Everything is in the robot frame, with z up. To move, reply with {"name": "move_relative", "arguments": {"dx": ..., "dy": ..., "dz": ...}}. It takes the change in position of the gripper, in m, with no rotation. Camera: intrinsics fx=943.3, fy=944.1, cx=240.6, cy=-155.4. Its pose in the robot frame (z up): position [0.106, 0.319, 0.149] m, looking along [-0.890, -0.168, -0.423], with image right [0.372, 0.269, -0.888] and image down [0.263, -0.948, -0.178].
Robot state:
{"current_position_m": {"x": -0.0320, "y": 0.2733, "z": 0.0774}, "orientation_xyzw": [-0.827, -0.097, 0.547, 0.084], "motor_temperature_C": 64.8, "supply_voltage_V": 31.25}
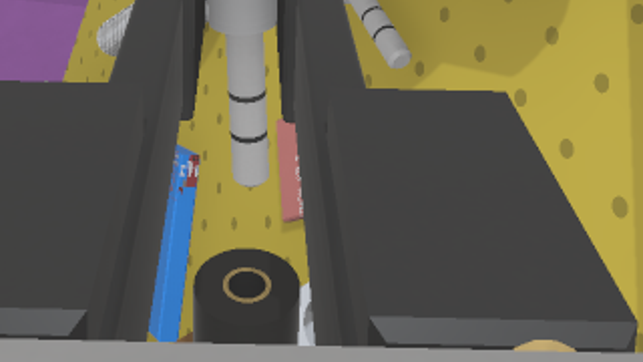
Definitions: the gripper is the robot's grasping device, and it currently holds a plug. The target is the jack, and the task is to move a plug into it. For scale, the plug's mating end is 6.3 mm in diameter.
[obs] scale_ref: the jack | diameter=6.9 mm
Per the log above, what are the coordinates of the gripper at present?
{"x": -0.0320, "y": 0.2733, "z": 0.0774}

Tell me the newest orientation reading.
[-0.827, -0.097, 0.547, 0.084]

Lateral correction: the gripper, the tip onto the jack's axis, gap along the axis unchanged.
{"name": "move_relative", "arguments": {"dx": 0.0009, "dy": -0.0002, "dz": 0.0007}}
